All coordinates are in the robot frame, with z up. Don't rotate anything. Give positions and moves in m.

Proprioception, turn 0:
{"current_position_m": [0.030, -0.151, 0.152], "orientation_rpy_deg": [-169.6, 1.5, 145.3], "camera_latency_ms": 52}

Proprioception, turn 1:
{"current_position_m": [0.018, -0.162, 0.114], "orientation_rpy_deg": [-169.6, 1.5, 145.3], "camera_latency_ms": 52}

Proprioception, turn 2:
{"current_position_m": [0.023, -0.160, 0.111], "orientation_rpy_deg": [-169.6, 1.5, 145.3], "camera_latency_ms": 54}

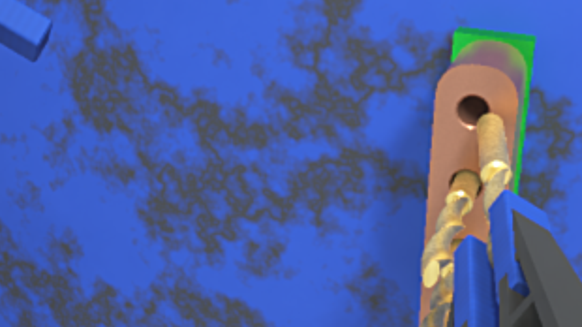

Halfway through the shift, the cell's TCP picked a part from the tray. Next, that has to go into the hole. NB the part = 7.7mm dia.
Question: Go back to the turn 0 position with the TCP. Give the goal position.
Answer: [0.030, -0.151, 0.152]
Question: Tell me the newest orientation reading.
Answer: [-169.6, 1.5, 145.3]
